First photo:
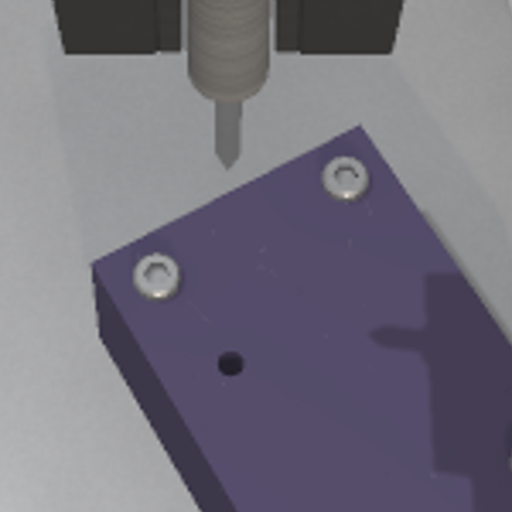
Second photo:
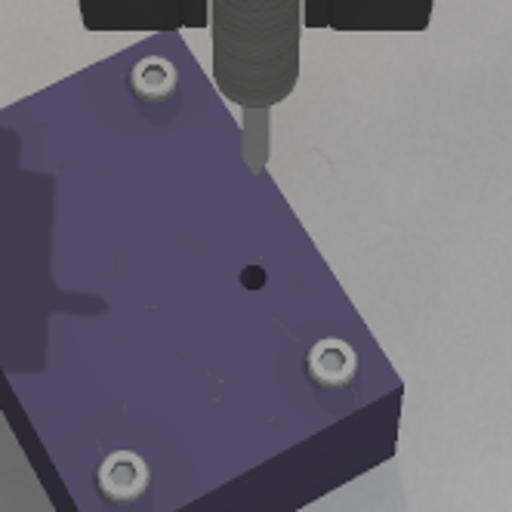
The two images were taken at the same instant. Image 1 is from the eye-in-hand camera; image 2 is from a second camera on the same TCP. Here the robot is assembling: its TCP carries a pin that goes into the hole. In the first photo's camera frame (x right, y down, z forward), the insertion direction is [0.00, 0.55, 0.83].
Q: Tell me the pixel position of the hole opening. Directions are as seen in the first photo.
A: (231,363)

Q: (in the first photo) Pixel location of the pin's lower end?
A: (228,168)

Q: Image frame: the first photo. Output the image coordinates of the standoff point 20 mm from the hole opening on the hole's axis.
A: (231,287)

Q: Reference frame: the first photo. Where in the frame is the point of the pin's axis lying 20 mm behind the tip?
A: (228,67)

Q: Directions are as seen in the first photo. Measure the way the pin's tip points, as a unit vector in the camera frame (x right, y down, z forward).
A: [0.00, 0.55, 0.83]

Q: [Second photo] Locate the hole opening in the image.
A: (253,277)

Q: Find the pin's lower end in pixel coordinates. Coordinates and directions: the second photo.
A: (255,174)

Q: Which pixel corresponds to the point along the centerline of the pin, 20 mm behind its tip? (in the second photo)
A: (255,69)

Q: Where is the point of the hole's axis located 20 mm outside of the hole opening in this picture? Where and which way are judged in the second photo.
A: (252,193)

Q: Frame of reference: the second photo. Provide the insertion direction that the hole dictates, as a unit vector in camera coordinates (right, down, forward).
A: [0.00, 0.55, 0.83]

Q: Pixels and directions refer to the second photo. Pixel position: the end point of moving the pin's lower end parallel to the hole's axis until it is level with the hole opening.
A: (255,326)

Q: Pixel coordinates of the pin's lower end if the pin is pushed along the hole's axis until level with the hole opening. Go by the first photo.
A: (228,316)

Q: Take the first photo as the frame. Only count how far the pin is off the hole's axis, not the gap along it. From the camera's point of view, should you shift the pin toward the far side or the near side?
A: The near side
